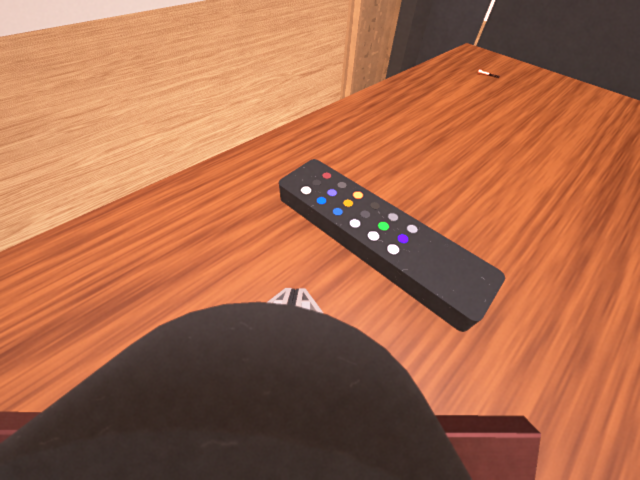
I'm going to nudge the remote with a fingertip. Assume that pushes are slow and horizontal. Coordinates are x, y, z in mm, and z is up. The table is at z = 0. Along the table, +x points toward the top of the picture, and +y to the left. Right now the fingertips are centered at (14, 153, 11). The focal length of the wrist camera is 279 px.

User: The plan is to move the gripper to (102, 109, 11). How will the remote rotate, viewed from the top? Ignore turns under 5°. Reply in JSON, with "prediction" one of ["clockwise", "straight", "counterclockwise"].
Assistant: {"prediction": "clockwise"}

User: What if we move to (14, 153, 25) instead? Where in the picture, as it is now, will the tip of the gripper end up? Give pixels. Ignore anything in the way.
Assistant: (294, 289)

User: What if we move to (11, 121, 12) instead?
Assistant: (347, 304)
